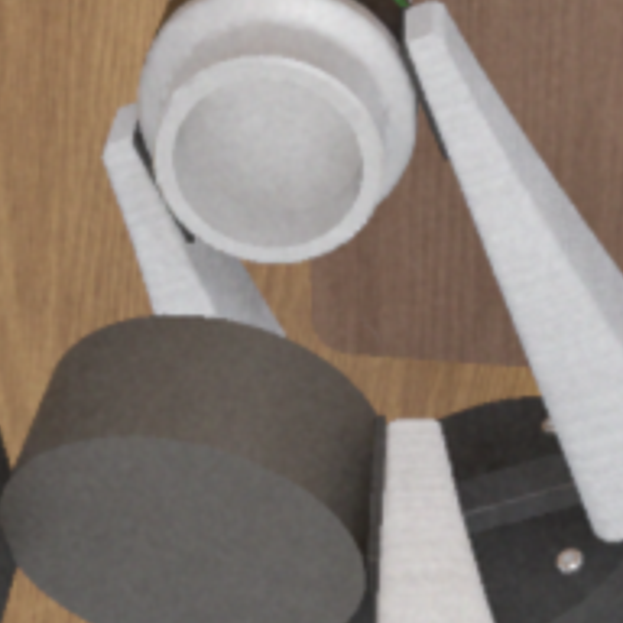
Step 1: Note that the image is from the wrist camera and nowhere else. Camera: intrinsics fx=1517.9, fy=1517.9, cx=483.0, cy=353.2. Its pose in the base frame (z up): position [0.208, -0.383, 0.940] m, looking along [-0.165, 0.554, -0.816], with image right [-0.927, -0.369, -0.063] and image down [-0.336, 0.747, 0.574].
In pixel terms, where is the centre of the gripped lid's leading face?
(218, 434)

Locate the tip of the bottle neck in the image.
(268, 166)

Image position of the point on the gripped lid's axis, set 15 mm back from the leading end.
(187, 540)

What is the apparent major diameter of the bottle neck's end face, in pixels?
225 px

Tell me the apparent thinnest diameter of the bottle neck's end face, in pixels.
196 px

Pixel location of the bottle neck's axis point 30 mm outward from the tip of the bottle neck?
(247, 272)

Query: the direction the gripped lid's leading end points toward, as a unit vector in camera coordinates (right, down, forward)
[0.11, -0.72, 0.68]

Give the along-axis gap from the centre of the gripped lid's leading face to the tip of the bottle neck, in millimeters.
65 mm

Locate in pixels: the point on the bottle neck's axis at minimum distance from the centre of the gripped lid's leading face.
(216, 432)

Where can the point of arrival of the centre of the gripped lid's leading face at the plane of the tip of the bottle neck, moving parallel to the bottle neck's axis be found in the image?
(270, 168)

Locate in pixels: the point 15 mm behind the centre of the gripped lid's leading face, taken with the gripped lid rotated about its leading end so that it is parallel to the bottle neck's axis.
(202, 521)

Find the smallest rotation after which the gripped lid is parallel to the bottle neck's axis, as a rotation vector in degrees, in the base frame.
[14, -3, 1]

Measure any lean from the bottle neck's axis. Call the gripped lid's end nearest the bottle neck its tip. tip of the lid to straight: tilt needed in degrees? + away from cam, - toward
+13°

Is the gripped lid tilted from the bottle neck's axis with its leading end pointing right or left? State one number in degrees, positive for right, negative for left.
4

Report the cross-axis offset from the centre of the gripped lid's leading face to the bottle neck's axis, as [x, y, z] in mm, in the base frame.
[0.3, -0.2, 0.0]
